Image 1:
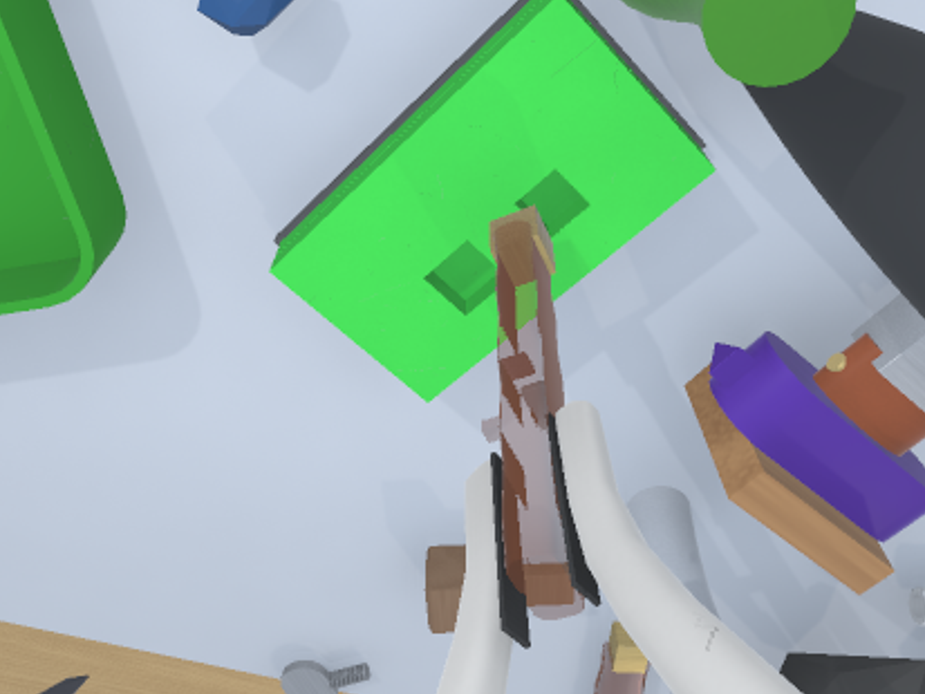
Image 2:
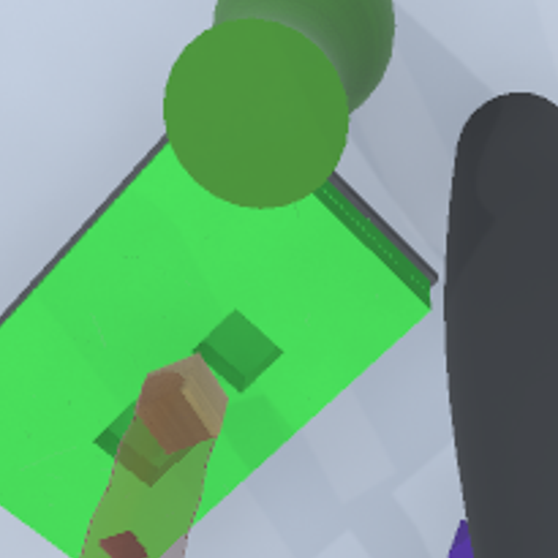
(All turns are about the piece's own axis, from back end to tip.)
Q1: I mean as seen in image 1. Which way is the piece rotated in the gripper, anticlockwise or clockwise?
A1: clockwise
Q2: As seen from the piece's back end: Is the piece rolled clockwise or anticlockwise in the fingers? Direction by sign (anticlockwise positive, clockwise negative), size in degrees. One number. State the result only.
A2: -18
